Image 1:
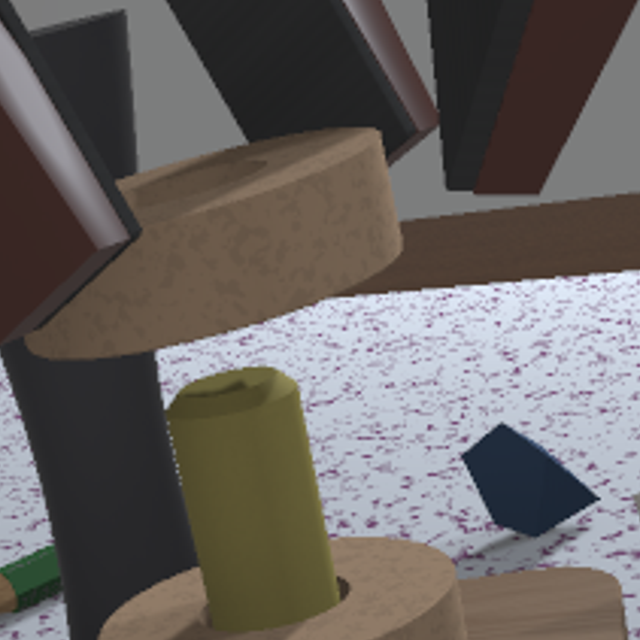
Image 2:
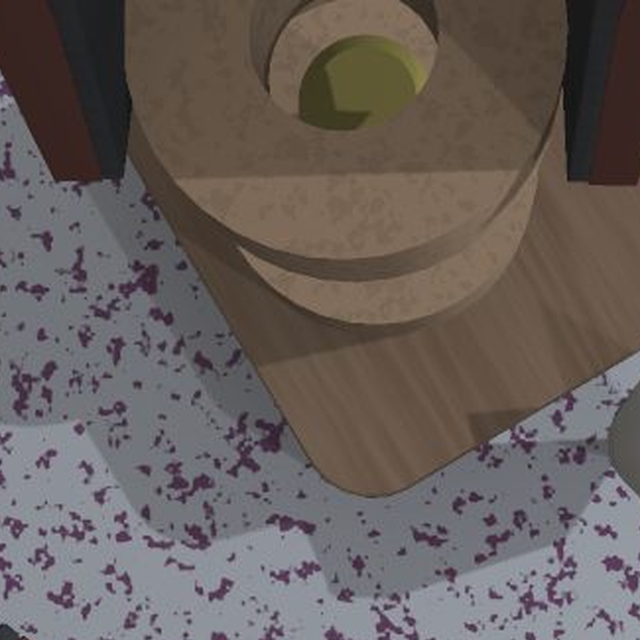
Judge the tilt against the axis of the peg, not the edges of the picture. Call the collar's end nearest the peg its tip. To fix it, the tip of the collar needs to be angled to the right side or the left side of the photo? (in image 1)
It needs to be angled to the left side.
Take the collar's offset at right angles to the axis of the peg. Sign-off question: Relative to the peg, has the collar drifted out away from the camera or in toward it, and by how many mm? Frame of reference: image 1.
In toward the camera, 1 mm
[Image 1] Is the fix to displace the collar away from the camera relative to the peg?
Yes
